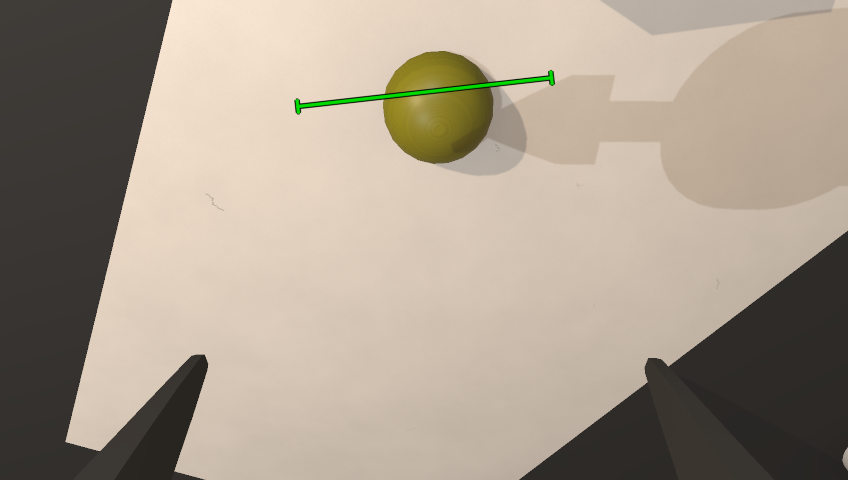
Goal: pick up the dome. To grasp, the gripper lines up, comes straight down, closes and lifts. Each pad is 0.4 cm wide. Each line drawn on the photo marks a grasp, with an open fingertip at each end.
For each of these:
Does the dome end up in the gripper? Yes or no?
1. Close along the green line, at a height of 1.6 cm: No
